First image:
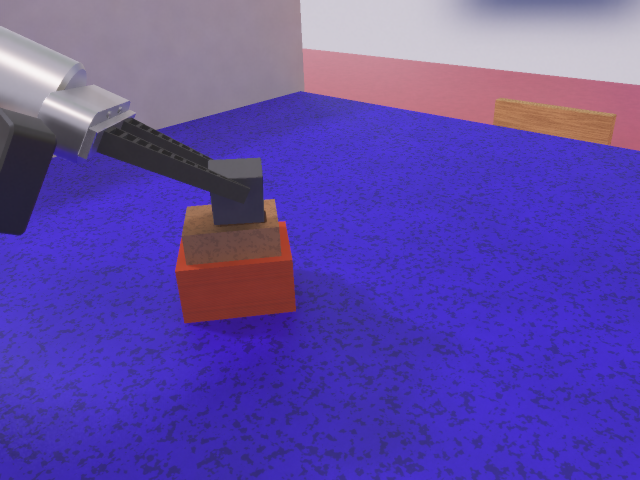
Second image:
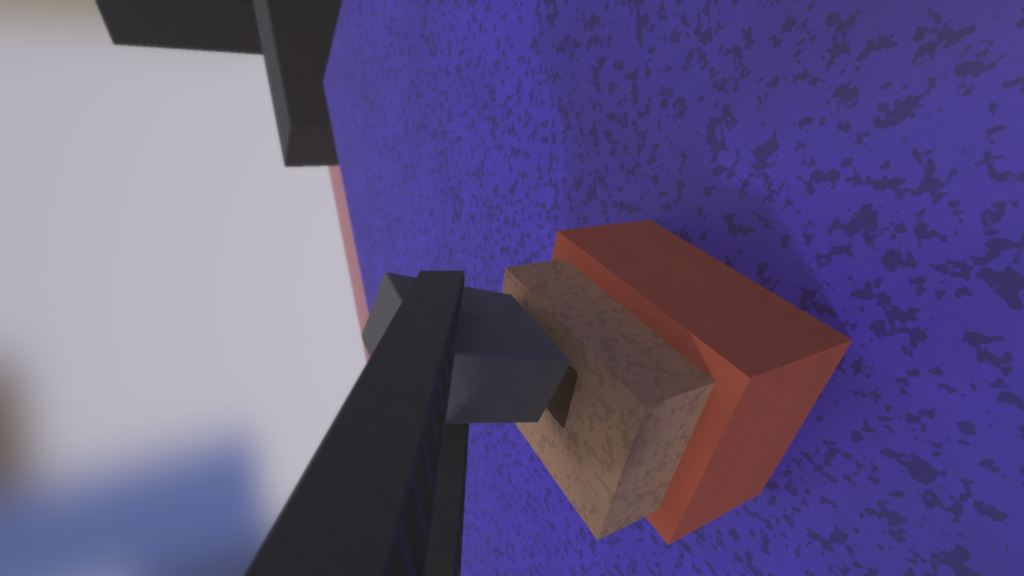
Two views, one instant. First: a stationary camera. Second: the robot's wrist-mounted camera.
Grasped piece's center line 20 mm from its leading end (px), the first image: (237, 194)
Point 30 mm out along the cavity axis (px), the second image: (454, 386)
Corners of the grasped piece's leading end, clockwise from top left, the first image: (214, 205), (262, 202), (264, 222), (214, 225)
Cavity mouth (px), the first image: (241, 218)
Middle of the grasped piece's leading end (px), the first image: (238, 213)
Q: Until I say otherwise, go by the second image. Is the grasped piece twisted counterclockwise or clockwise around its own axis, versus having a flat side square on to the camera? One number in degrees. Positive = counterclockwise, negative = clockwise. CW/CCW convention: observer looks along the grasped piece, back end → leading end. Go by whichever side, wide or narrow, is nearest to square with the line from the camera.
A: -33
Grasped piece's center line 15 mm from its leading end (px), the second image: (484, 351)
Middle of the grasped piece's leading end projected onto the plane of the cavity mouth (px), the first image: (239, 222)
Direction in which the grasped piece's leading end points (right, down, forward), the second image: [0.79, 0.14, 0.60]
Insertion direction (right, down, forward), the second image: [0.86, -0.16, 0.48]
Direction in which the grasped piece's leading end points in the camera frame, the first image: [-0.04, 0.70, 0.71]
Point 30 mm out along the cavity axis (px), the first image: (237, 183)
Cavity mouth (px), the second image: (537, 363)
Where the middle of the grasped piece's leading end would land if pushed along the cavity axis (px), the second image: (543, 349)
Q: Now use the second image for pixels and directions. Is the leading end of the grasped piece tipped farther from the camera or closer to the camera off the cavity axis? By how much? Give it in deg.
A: 12 degrees farther
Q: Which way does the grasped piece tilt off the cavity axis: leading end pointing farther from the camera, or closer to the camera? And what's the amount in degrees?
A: 12 degrees farther
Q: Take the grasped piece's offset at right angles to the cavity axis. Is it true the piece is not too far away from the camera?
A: Yes
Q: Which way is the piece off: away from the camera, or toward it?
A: toward
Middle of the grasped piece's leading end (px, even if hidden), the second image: (523, 354)
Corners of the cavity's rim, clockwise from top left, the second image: (514, 303), (578, 373), (563, 429), (505, 356)
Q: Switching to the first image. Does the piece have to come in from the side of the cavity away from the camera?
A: No
